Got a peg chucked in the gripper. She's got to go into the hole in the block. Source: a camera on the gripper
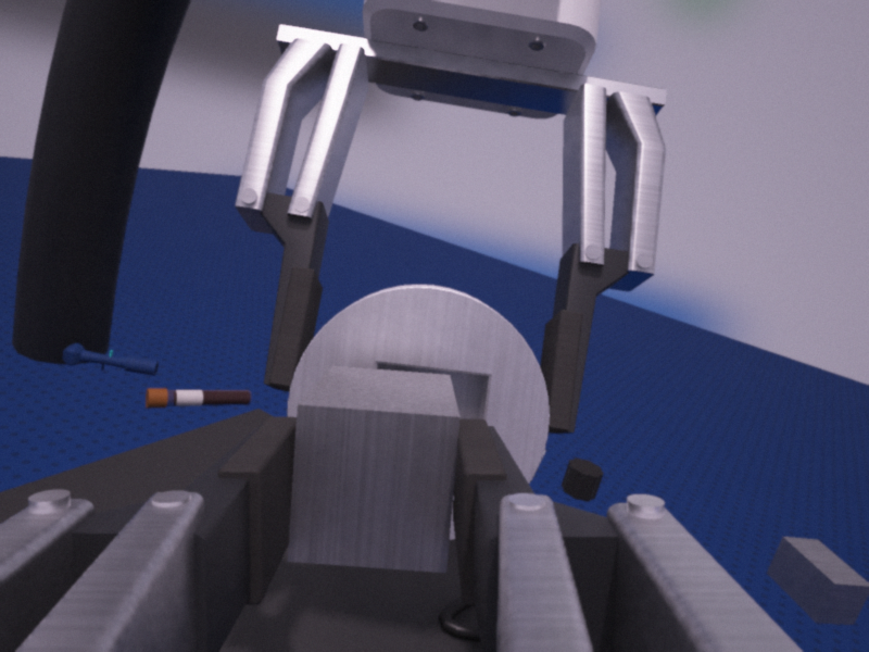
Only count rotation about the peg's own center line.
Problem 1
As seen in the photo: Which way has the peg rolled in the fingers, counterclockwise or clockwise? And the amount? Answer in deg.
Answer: 3.9° clockwise
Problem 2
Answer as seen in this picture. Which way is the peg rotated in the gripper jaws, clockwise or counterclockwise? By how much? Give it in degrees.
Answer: 3.9° clockwise
